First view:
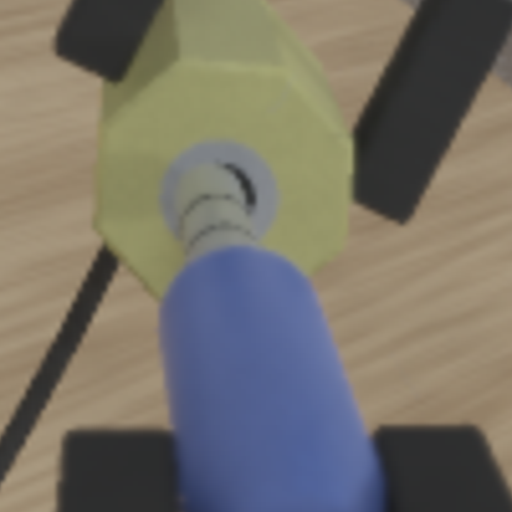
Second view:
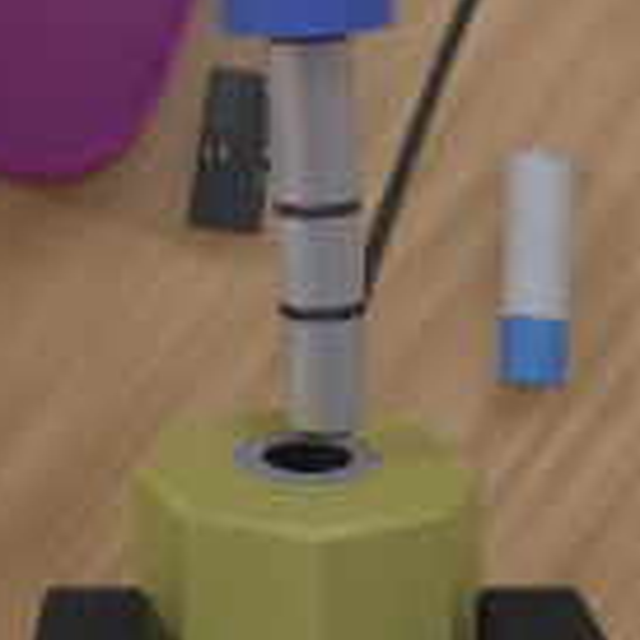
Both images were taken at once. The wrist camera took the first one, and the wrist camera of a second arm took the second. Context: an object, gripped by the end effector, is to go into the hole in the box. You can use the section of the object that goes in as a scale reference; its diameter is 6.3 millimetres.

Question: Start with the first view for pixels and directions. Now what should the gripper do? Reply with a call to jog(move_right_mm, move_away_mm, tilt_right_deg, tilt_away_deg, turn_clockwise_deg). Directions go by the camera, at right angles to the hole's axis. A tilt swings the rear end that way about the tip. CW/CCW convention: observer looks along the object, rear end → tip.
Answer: jog(1.0, 1.2, -2, -1, 0)
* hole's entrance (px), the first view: (219, 197)
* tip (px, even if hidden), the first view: (207, 194)
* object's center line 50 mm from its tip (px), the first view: (270, 449)
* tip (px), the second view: (328, 430)
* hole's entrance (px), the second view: (307, 457)
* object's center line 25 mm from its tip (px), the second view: (311, 94)
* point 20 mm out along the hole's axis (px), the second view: (306, 190)
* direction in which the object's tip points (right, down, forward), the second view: [0.05, 1.00, 0.06]
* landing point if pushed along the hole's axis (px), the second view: (328, 459)
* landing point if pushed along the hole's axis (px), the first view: (206, 187)
